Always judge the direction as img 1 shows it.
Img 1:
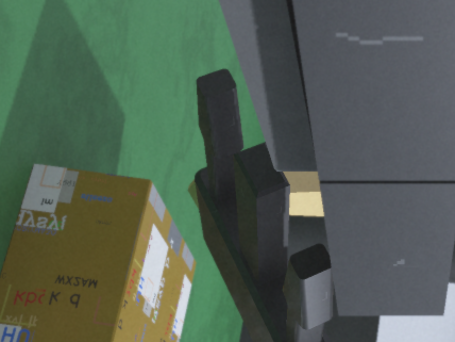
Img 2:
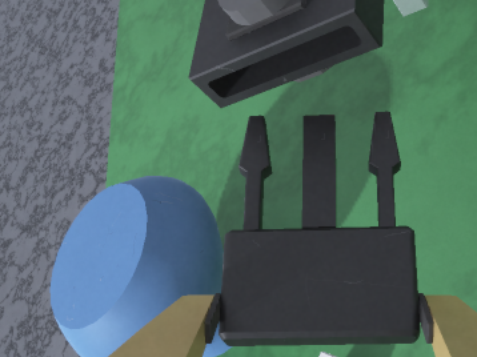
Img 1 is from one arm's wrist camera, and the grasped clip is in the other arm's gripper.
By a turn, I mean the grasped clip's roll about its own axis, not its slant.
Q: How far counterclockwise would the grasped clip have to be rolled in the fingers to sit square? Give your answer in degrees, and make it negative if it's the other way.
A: +3.2
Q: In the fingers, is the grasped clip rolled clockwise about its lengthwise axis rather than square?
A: Yes
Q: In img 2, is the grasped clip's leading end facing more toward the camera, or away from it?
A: Away
